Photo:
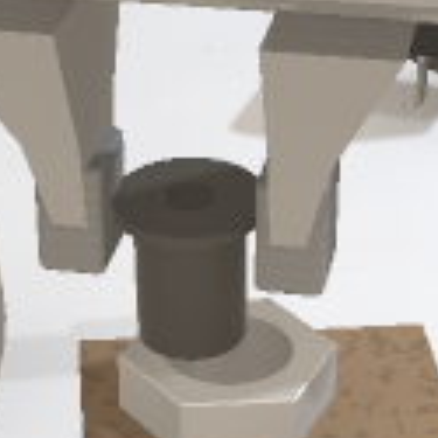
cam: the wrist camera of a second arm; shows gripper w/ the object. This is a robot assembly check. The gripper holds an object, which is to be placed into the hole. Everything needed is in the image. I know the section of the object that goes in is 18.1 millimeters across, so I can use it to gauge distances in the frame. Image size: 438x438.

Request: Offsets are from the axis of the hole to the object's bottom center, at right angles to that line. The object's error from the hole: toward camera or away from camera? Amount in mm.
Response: Away from camera, 3.8 mm.
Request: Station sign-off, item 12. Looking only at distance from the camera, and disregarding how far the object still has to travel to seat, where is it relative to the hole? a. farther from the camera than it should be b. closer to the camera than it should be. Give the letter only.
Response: a
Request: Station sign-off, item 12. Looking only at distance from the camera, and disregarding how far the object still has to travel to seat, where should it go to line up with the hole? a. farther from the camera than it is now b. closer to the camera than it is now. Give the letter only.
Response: b
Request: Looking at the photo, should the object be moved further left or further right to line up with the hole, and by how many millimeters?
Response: Further right, 5.9 mm
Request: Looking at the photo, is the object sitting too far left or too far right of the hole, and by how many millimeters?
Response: Too far left, 5.9 mm
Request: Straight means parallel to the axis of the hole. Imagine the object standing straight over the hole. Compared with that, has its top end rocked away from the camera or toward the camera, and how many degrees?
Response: Toward the camera, 4 degrees.
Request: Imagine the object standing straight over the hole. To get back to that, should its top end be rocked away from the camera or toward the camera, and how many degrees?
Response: Away from the camera, 4 degrees.
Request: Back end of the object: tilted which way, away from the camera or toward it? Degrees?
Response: Toward the camera, 4°
